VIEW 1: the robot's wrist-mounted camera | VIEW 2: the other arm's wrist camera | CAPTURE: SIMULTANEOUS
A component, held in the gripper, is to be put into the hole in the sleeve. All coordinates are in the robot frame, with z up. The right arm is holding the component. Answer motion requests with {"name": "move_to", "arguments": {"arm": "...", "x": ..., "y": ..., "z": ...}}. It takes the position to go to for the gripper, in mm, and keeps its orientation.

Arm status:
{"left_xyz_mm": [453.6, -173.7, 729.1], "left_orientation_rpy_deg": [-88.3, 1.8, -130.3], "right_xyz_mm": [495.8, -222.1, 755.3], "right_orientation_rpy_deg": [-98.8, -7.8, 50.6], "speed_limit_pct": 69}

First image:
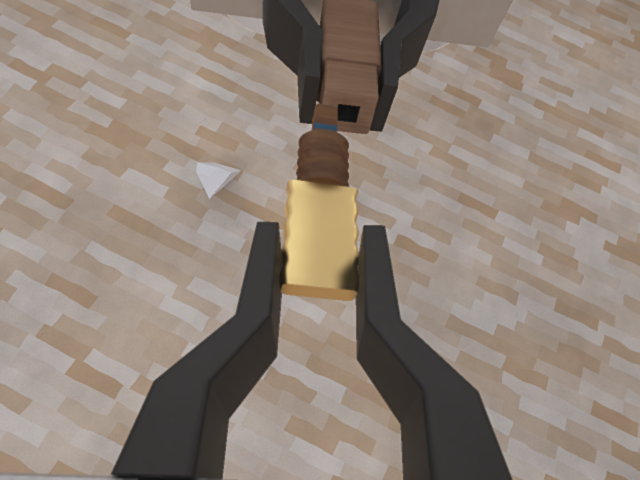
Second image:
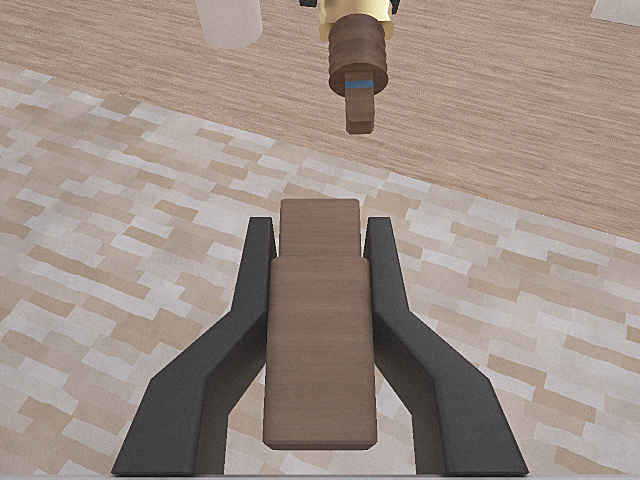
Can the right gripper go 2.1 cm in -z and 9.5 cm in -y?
{"name": "move_to", "arguments": {"arm": "right", "x": 495.8, "y": -317.1, "z": 734.3}}
